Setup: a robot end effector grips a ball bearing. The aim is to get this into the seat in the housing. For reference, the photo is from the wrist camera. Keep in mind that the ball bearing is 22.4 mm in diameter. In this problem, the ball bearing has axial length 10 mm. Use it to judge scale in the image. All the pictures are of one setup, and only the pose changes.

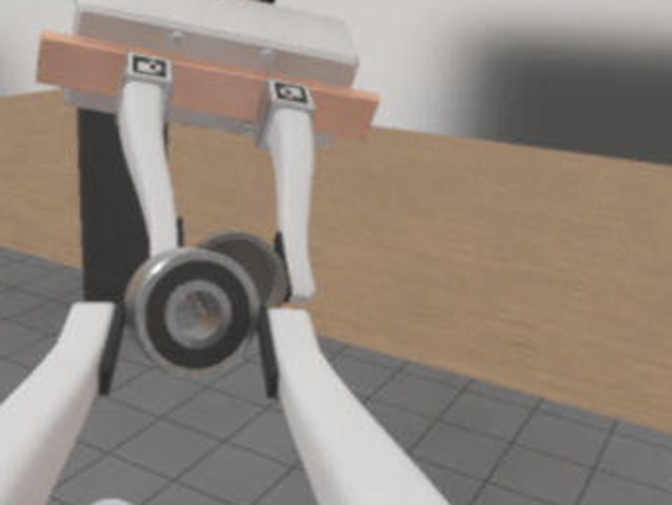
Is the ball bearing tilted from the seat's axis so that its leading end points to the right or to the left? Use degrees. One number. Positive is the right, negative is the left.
-15
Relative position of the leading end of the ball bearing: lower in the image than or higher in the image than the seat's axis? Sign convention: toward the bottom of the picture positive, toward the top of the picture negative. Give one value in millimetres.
-1
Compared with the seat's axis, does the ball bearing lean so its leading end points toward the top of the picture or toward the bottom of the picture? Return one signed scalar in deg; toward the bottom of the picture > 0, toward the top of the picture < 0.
-1
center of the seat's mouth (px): [235, 283]
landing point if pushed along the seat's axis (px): [187, 280]
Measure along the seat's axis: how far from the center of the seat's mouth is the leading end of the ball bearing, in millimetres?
Can't tell exactly from nearly end-on: roughly 55 to 79 mm. A side view would help.

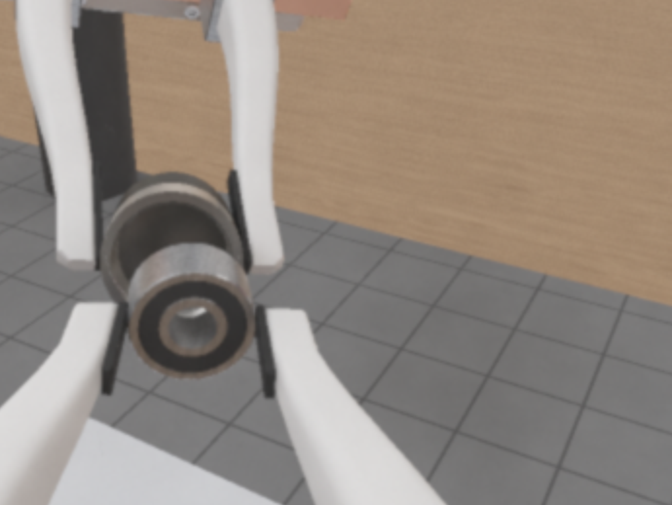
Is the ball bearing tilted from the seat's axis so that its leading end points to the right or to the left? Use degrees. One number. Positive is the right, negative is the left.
-2
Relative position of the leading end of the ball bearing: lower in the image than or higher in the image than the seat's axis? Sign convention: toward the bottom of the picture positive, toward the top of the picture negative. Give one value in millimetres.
4
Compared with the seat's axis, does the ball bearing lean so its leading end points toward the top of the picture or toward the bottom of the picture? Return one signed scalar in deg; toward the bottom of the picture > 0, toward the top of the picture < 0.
-15
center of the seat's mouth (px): [172, 261]
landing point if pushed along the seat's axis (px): [188, 280]
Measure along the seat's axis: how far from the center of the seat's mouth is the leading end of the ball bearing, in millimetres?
Can't tell exactly from nearly end-on: roughly 0 to 17 mm. A side view would help.

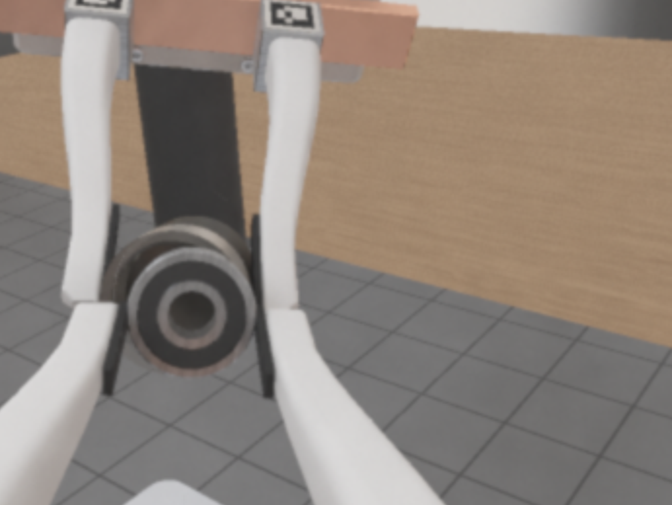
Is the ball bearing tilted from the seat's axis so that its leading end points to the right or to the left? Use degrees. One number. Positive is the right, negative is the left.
-8
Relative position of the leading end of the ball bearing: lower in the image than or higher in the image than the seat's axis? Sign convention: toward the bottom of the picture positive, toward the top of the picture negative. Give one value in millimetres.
0
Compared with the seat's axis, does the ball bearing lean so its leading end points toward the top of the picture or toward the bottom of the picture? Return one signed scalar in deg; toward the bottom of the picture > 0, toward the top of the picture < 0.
4
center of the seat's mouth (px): [172, 303]
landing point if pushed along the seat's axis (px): [195, 302]
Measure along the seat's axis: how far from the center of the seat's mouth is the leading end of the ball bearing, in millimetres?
Can't tell exactly from nearly end-on: roughly 0 to 10 mm. A side view would help.

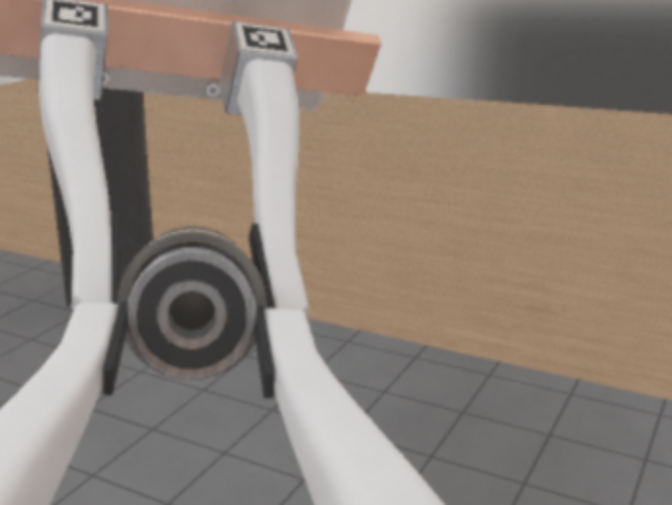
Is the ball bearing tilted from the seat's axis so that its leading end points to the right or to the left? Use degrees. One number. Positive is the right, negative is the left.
0
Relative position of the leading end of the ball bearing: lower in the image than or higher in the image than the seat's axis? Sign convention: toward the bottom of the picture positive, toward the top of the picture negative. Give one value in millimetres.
0
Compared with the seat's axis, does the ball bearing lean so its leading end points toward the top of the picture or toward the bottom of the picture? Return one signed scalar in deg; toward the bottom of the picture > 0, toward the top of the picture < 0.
0
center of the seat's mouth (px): [192, 305]
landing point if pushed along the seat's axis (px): [192, 305]
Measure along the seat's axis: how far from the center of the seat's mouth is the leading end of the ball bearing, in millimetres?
Can't tell exactly from nearly end-on: roughly 0 to 7 mm. A side view would help.

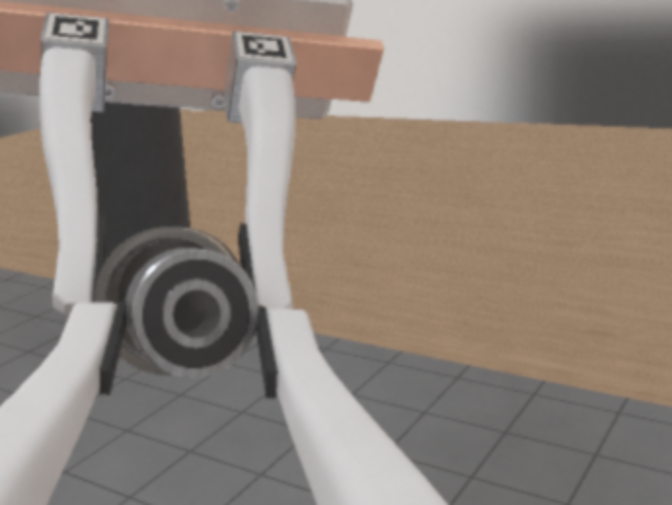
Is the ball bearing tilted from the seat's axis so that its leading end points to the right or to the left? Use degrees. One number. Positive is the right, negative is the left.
-15
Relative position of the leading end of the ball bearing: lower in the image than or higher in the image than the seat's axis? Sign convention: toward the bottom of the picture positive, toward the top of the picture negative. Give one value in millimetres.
1
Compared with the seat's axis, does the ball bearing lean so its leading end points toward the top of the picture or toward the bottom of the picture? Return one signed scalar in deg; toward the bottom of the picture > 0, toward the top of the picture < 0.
0
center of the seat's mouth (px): [169, 301]
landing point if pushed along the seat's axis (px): [187, 307]
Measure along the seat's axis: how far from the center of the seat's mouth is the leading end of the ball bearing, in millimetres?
Can't tell exactly from nearly end-on: roughly 0 to 8 mm. A side view would help.

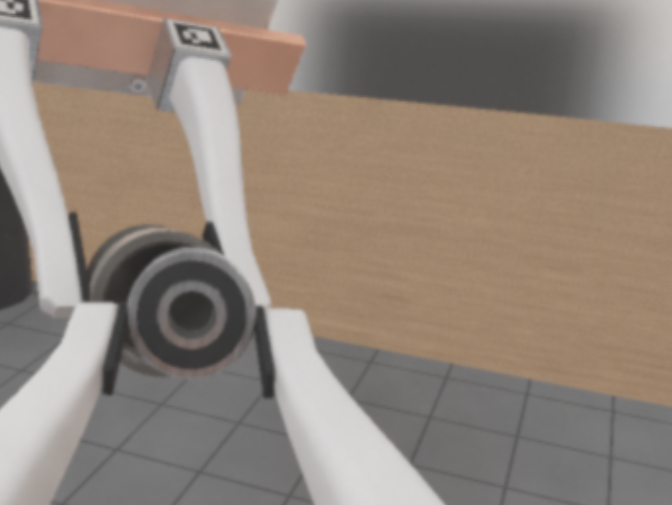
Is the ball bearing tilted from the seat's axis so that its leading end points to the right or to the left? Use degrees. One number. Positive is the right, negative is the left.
10
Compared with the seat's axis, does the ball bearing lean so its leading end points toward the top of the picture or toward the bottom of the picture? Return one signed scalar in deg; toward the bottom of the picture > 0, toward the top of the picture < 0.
1
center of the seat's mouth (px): [167, 304]
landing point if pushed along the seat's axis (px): [187, 303]
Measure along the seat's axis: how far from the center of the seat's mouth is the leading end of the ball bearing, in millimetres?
Can't tell exactly from nearly end-on: roughly 0 to 10 mm. A side view would help.
